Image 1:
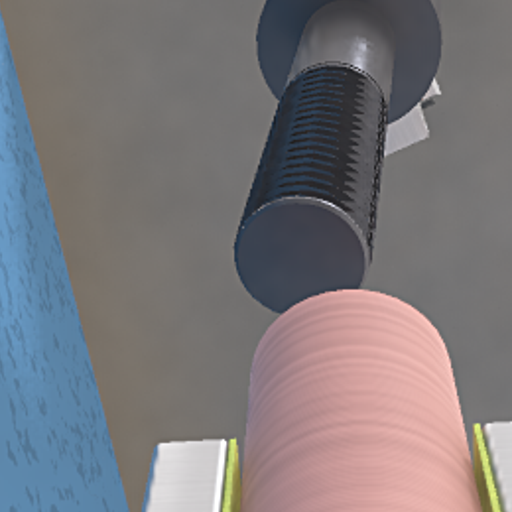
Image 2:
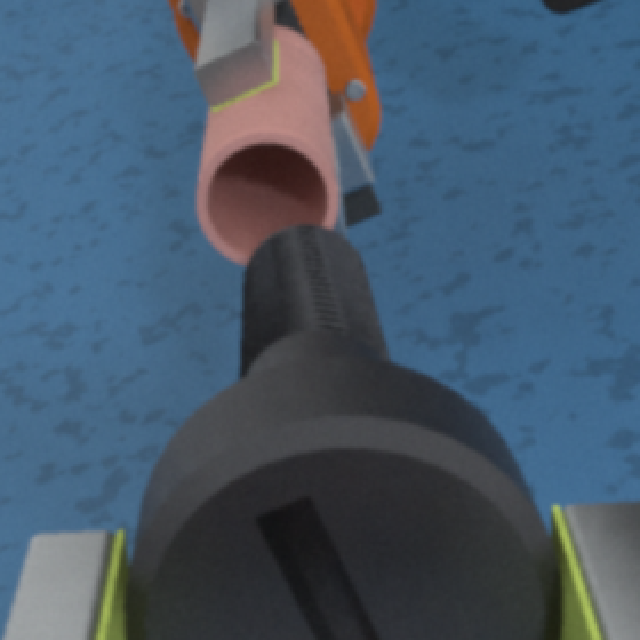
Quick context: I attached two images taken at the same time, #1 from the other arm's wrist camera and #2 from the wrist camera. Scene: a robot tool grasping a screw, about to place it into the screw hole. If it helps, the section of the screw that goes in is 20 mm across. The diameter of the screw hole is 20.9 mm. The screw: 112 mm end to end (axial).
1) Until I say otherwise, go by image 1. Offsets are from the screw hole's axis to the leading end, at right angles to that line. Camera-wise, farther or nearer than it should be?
Nearer
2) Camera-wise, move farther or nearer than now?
Farther
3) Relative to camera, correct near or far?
Far
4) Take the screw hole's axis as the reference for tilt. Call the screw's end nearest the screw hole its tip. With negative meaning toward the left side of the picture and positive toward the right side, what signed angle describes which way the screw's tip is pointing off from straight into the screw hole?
-6°
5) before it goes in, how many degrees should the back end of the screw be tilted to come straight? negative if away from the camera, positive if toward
-4°
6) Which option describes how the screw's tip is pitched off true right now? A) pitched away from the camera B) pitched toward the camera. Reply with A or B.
A
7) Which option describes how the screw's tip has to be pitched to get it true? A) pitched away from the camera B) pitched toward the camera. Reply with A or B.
B
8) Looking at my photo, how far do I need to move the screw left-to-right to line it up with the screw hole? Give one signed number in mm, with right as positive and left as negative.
+6 mm
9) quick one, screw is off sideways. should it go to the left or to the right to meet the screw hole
to the right
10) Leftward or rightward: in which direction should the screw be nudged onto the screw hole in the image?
Rightward
